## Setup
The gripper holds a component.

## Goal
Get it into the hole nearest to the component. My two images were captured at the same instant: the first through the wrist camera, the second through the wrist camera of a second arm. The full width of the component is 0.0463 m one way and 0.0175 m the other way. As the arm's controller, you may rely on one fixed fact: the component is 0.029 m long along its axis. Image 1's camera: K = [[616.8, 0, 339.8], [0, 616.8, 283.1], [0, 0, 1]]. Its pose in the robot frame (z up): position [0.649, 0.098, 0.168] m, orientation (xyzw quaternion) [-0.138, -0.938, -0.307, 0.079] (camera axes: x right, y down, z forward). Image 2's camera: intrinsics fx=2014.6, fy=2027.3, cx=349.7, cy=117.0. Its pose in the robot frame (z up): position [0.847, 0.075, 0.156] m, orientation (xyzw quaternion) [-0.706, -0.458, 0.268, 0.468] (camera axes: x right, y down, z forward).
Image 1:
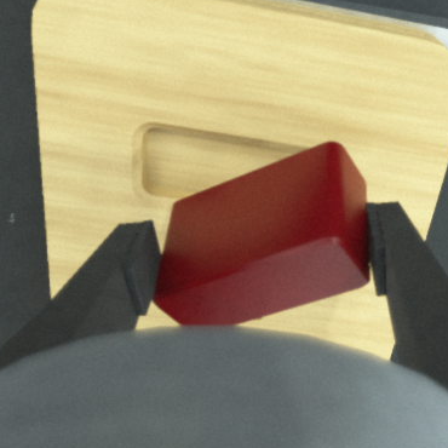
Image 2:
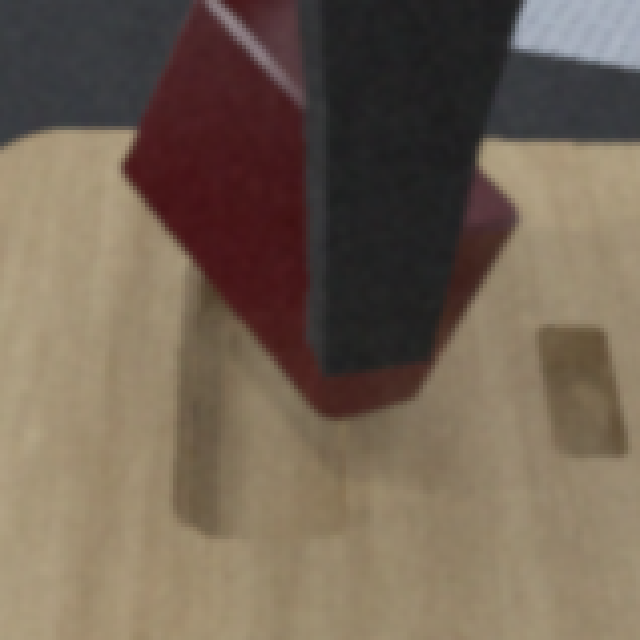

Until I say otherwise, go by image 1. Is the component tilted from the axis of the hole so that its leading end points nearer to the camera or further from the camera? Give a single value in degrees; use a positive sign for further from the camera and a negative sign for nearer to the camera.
-20.1

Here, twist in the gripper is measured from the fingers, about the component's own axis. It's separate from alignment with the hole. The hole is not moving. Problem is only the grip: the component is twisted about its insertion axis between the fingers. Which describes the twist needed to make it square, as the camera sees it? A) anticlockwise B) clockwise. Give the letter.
B

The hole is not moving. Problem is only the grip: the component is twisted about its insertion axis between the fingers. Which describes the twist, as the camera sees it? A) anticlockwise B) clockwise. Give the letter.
A

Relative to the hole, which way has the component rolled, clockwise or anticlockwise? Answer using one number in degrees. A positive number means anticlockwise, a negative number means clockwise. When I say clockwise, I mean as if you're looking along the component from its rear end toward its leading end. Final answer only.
37.6

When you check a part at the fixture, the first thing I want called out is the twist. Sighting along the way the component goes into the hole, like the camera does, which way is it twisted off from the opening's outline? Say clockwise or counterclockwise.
counterclockwise

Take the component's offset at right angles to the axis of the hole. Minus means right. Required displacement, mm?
8.1 mm

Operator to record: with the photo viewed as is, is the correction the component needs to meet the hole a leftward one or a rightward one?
Leftward

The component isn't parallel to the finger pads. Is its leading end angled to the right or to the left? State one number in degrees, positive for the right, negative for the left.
3.9
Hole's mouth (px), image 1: (236, 178)
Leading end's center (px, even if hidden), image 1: (267, 194)
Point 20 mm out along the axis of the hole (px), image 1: (228, 213)
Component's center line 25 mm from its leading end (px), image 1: (260, 277)
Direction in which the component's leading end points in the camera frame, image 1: [-0.01, -0.80, 0.60]
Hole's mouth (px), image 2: (269, 382)
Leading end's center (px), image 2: (263, 281)
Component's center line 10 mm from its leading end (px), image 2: (294, 220)
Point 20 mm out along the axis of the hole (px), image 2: (275, 254)
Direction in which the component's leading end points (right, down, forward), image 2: [-0.40, 0.77, 0.50]
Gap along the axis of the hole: 9.1 mm
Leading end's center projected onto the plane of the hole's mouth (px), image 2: (261, 337)
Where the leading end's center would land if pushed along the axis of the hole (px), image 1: (269, 179)

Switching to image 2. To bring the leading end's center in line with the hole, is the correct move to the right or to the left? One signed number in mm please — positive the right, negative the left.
1.2

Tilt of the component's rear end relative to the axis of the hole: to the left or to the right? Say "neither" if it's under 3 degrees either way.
Right

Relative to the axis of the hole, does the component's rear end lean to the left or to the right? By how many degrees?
Right, 20.1 degrees
